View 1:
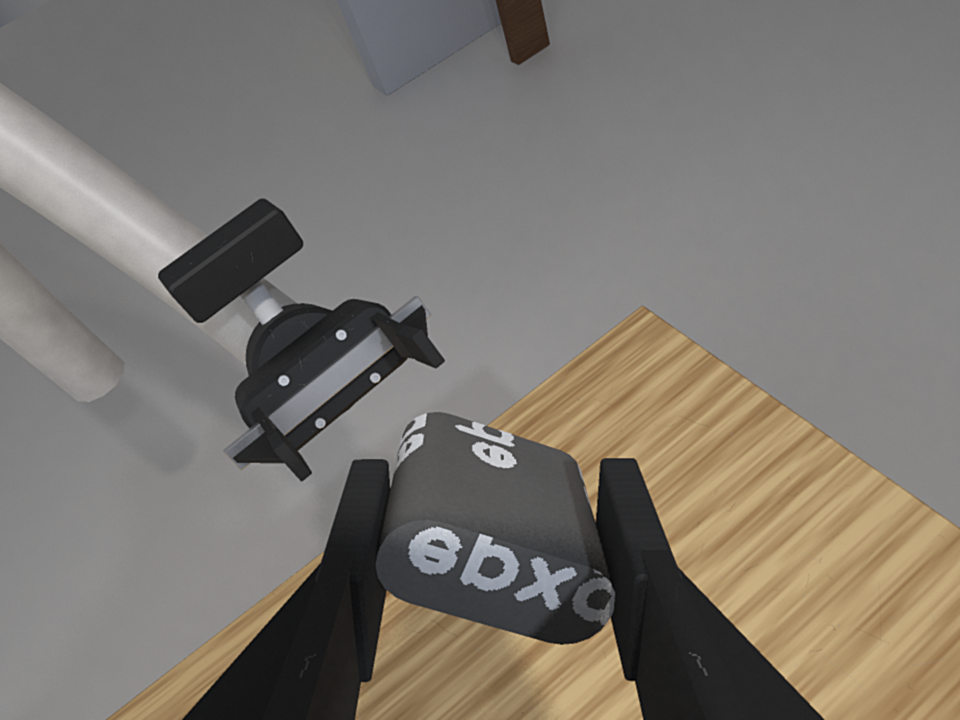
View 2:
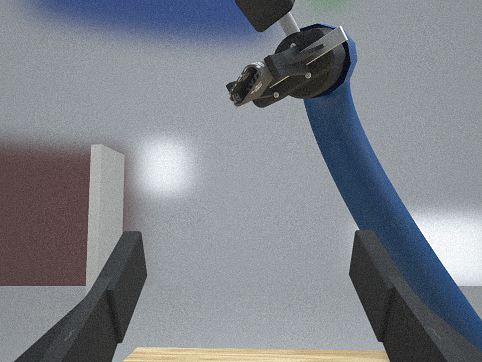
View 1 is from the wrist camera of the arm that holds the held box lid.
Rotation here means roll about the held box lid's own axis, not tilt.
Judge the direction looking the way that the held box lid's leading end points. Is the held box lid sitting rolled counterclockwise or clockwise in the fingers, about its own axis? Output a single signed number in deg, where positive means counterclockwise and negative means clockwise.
-21
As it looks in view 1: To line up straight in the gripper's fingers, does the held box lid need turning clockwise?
No
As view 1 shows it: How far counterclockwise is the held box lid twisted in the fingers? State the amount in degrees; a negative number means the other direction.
-21
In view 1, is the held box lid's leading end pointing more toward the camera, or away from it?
Away
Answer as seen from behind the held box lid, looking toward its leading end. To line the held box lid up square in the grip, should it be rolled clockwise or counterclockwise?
Counterclockwise
